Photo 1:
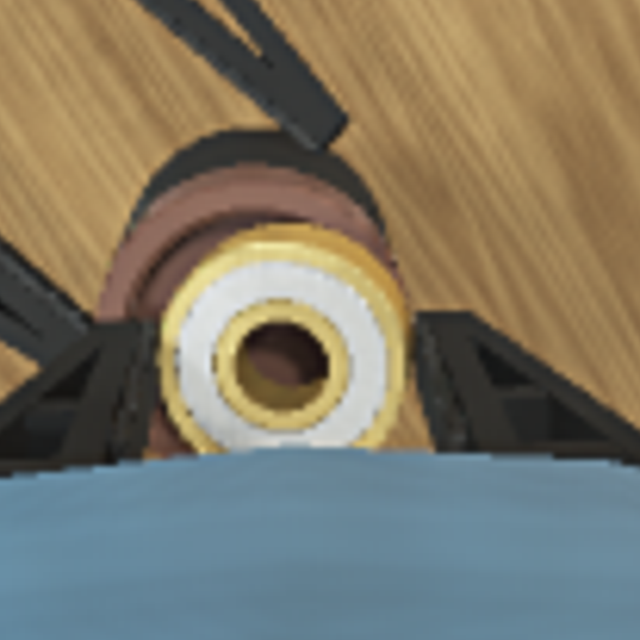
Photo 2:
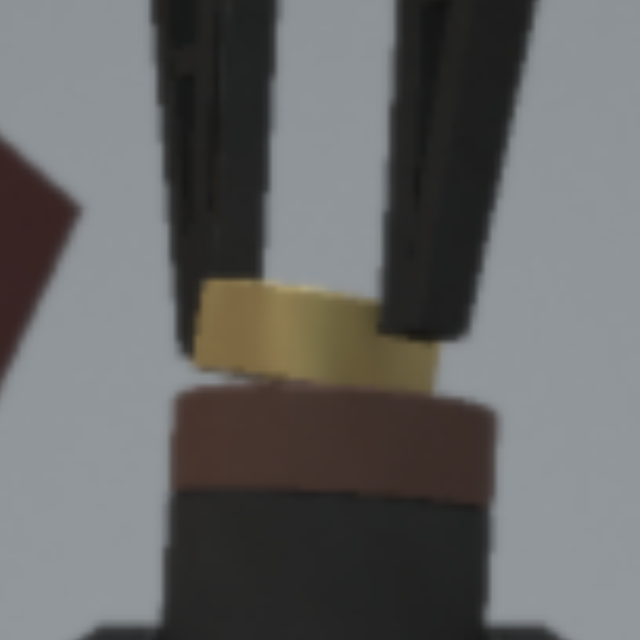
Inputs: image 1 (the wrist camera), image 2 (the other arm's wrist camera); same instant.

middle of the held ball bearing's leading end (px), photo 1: (291, 342)
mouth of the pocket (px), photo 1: (253, 338)
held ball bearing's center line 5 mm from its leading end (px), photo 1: (284, 359)
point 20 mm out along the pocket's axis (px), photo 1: (251, 406)
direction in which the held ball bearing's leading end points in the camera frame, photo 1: [0.12, -0.28, 0.95]
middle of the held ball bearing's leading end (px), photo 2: (311, 386)
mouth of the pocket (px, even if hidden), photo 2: (336, 404)
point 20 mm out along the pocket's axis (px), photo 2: (350, 157)
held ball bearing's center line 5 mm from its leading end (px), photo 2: (321, 325)
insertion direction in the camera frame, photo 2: [-0.06, 1.00, 0.02]
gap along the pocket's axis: 1.7 mm
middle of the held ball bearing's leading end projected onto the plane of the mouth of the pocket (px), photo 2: (310, 406)
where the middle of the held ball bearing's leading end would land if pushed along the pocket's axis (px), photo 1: (291, 337)
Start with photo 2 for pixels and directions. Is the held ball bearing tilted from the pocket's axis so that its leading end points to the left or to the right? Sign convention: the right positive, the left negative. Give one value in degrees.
-5.6
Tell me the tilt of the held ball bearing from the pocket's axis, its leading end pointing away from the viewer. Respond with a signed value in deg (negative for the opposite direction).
+4.9
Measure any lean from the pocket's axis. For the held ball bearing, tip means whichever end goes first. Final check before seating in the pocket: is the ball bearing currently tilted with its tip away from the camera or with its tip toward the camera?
It is tilted with its tip 4.9° away from the camera.
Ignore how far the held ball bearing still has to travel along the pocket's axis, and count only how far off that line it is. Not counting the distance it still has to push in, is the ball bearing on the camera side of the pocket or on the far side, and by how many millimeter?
On the far side, 2.4 mm.
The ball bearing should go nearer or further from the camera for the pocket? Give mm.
Nearer, 2.4 mm.
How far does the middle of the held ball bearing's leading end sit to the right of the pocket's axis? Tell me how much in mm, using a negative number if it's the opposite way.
-2.1
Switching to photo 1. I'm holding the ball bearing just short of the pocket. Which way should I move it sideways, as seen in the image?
Left.
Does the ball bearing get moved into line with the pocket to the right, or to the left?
left
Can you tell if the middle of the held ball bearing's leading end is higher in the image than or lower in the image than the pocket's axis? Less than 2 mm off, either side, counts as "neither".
neither
